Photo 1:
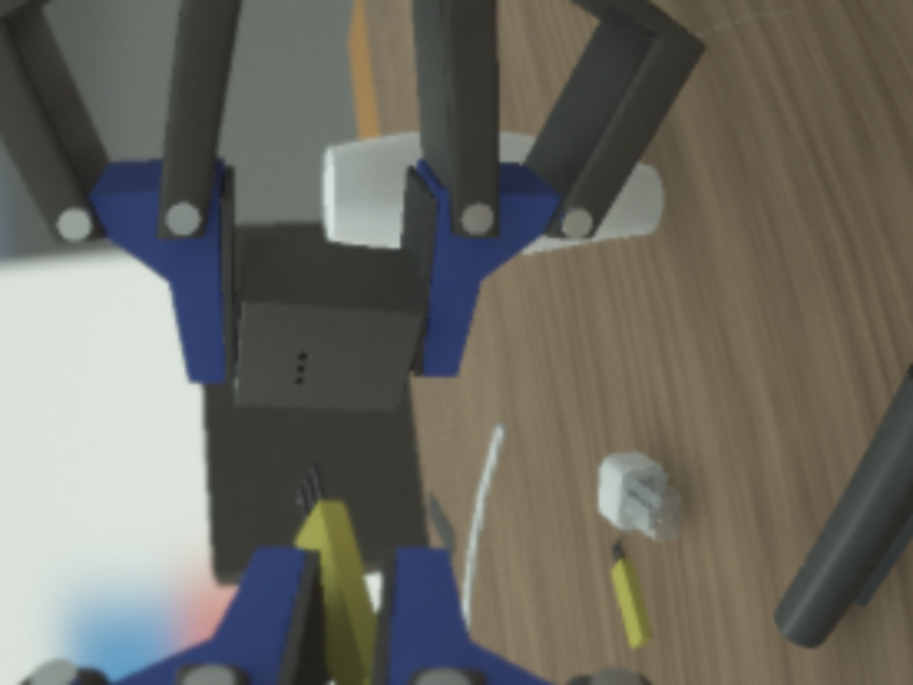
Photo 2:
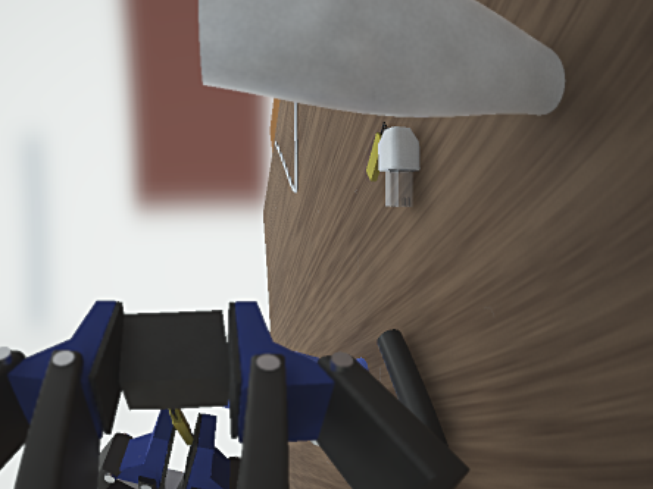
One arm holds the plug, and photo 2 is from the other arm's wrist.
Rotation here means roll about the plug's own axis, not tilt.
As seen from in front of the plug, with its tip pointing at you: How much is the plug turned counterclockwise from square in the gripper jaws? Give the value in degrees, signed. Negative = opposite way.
27.6
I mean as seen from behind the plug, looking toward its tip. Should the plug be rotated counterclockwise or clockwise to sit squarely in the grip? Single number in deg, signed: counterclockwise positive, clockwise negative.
27.6
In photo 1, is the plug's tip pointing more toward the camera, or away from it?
Away
